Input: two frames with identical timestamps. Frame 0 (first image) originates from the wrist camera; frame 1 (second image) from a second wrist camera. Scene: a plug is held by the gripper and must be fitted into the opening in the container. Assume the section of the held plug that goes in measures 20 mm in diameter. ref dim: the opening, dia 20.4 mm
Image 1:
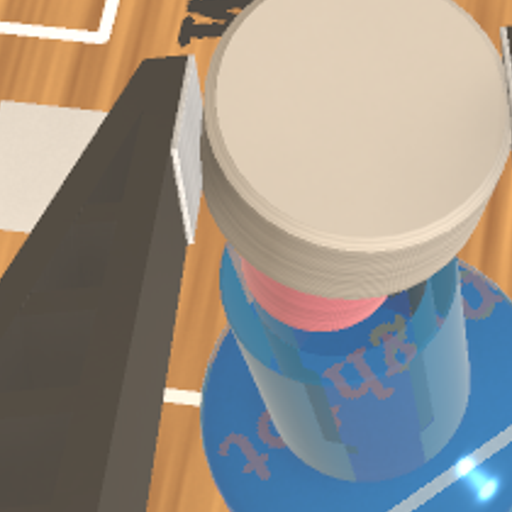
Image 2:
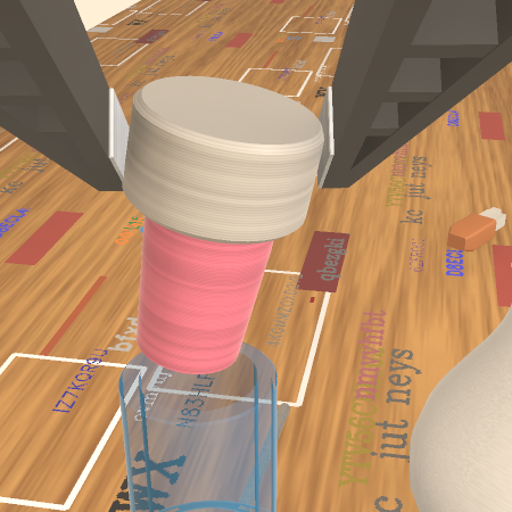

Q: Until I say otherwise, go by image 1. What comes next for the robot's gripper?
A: Swing the plug's upper end 11° to the left and 5° away from the viewer, pivoting on its bottom. Shift the plug 2 mm to the right and 1 mm away from the viewer. Then slide it straight in.
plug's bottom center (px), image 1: x=319, y=256
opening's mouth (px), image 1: x=338, y=270
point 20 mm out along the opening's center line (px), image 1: x=319, y=200
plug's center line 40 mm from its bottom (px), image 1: x=361, y=105
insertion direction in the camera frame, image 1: [0.02, 0.43, 0.90]
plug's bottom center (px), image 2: x=188, y=342
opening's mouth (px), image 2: x=198, y=375
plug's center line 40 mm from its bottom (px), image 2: x=230, y=115
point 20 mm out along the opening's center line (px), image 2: x=193, y=271
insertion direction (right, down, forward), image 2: [0.00, 0.89, 0.46]
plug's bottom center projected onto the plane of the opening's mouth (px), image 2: x=190, y=379
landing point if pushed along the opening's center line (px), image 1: x=326, y=280

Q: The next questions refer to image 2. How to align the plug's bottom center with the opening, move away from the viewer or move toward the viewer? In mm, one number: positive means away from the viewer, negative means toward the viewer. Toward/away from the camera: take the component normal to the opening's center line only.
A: +1

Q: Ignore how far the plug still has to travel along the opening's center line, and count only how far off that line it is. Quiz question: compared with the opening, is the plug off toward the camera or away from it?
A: Toward it
